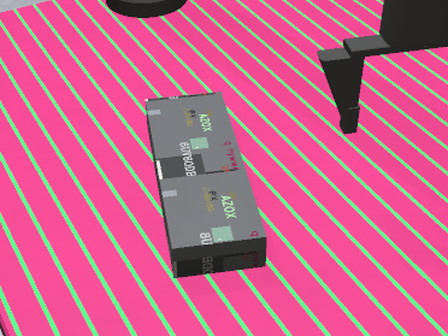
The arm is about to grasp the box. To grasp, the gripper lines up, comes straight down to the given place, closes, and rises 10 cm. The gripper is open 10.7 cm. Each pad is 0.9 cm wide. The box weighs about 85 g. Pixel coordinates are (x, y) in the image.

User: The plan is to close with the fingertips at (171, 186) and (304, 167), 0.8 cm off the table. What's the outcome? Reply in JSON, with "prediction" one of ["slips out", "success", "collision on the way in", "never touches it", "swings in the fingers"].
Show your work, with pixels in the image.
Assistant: Way in: a finger hits the box at (167, 161).
Answer: {"prediction": "collision on the way in"}
